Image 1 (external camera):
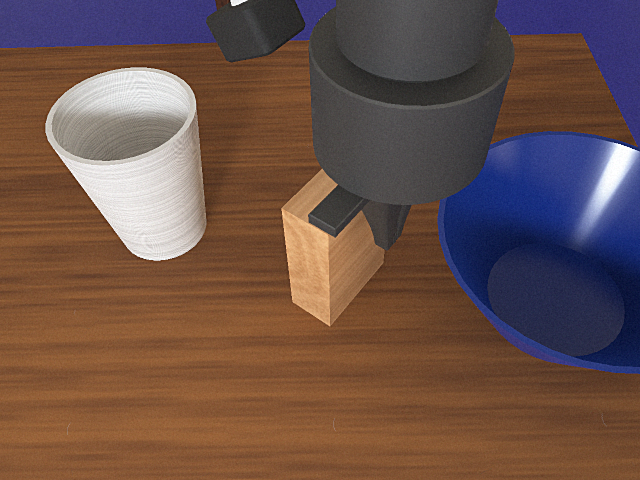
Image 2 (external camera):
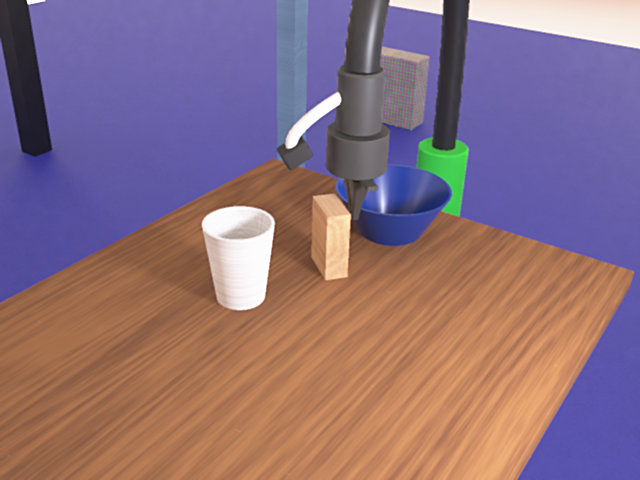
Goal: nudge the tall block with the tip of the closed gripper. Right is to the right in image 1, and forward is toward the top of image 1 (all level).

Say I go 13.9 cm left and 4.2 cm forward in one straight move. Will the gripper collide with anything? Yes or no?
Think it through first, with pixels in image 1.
Path of the gripper's tip: (387, 239) to (153, 188)
Height above the table: 7.0 cm to 7.0 cm
After 1.2 cm, a finger hits the tall block at (346, 215).
Answer: Yes
